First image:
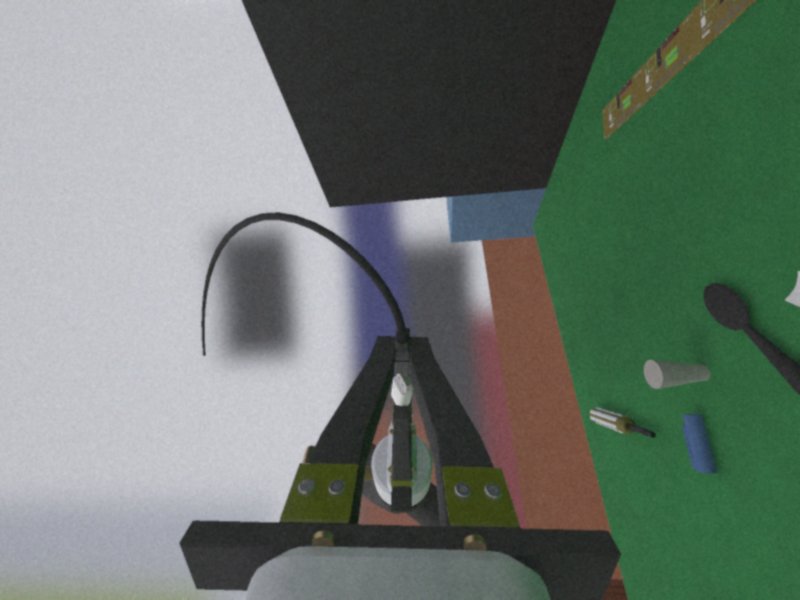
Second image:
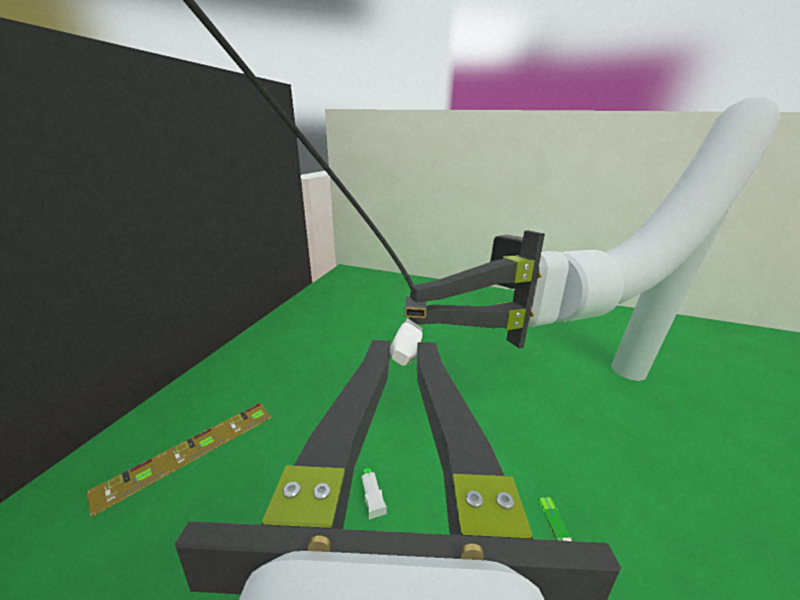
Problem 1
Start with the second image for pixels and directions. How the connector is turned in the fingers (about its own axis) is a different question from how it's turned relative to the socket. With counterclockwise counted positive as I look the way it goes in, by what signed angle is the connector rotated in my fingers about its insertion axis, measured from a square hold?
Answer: -30°
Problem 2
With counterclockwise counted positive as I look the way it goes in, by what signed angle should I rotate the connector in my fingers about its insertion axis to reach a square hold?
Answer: 30°
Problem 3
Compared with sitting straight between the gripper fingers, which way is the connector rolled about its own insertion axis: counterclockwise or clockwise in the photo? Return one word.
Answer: clockwise
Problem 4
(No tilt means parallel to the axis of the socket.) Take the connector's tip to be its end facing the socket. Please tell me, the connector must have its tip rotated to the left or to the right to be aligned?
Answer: To the left.
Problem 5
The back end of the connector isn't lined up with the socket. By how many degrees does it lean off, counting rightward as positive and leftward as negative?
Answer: -7°
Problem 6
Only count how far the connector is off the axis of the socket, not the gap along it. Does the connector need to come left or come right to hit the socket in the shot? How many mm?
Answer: Right, 1.1 mm
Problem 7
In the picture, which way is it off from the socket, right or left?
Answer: left
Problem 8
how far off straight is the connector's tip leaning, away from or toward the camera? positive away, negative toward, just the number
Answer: +4°
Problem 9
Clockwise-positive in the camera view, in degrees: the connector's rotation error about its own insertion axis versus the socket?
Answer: 29°
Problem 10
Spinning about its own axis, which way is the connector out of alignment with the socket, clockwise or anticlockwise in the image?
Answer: It's out clockwise.
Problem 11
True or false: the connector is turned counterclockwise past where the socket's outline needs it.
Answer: False
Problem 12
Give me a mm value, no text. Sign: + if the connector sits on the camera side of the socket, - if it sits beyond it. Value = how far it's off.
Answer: -1.8
